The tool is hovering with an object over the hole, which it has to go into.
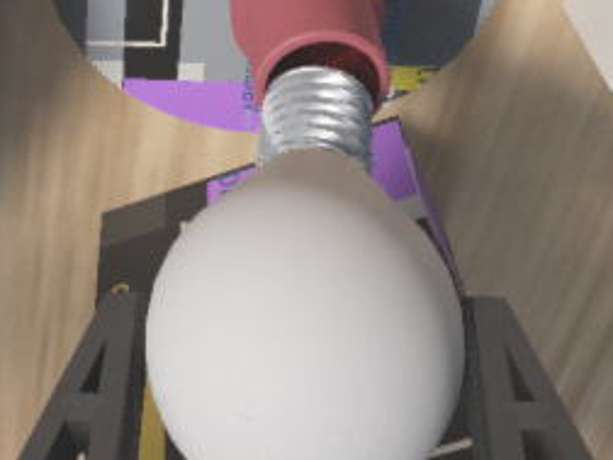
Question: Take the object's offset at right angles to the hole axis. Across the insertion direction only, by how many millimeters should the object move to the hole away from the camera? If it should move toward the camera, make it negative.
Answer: -1 mm

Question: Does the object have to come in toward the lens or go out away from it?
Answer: in

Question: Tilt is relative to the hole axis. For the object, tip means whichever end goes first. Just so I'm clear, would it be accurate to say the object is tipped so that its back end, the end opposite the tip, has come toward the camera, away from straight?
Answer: No

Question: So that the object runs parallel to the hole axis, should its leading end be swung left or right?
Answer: left

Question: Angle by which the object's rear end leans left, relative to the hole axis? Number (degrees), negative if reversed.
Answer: 10

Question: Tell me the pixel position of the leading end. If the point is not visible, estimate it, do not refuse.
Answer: (317, 103)

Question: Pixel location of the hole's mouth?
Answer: (322, 88)

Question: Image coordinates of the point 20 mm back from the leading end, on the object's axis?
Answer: (309, 234)

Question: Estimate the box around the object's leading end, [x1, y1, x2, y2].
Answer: [264, 64, 371, 141]

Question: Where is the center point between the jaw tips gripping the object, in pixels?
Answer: (303, 304)

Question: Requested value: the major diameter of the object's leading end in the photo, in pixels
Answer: 107 px

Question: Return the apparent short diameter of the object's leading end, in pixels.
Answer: 76 px

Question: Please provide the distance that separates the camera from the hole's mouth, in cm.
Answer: 13.4 cm

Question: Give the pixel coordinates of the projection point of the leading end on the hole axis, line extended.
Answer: (324, 95)

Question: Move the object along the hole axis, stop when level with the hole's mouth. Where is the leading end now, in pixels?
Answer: (316, 96)

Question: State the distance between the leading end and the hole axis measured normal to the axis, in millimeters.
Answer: 2 mm

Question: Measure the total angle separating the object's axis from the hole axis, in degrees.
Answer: 10 degrees
